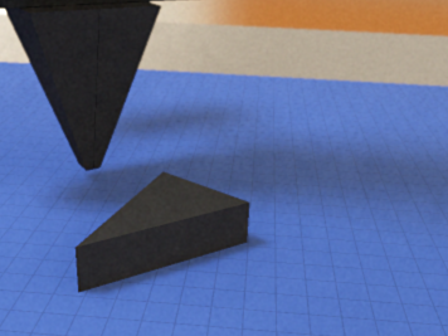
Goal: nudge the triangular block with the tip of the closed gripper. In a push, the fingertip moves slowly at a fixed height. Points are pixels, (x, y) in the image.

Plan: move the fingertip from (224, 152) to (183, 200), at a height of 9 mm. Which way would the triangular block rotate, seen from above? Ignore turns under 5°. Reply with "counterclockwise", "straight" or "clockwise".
straight
